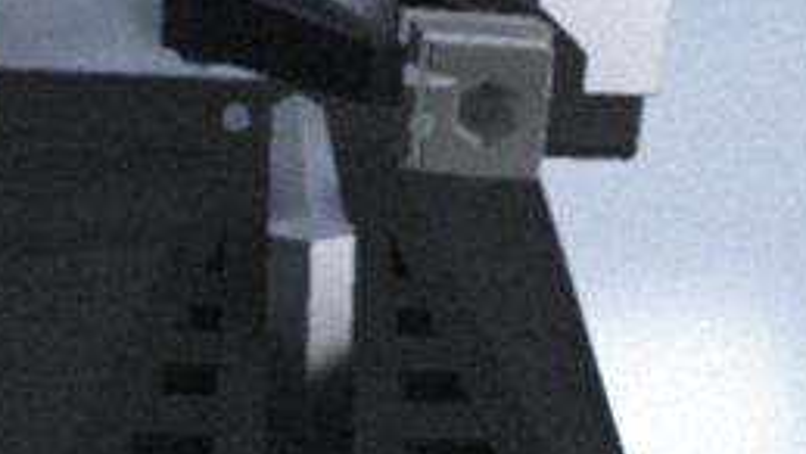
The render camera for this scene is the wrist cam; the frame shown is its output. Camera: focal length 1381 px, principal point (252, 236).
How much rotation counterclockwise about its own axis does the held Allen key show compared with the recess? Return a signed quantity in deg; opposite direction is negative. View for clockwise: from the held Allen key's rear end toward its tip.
2

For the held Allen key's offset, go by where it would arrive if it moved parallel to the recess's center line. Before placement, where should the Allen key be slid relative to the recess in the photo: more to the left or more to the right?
It should be slid more to the right.

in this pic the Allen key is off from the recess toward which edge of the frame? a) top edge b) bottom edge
b

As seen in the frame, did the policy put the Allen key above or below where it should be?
Below
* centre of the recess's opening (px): (485, 111)
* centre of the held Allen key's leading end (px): (297, 121)
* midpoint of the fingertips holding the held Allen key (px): (304, 186)
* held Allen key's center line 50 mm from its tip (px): (305, 228)
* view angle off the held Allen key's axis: 10°
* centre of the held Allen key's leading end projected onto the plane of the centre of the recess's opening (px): (297, 121)
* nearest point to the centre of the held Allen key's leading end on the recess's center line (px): (485, 111)
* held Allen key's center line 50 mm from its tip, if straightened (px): (302, 228)
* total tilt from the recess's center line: 0°
